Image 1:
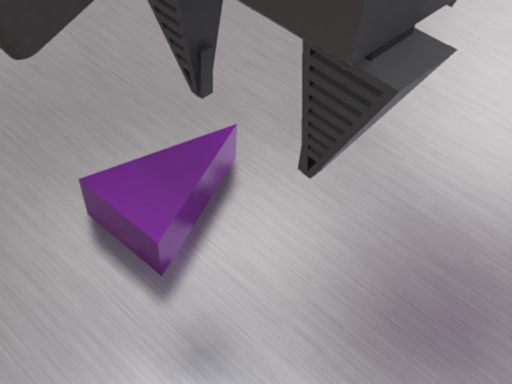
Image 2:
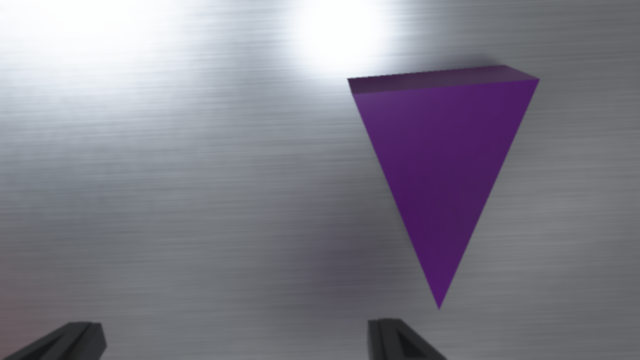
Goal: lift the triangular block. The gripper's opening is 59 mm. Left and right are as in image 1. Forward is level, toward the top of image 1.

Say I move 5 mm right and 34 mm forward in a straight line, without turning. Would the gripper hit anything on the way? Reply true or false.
false
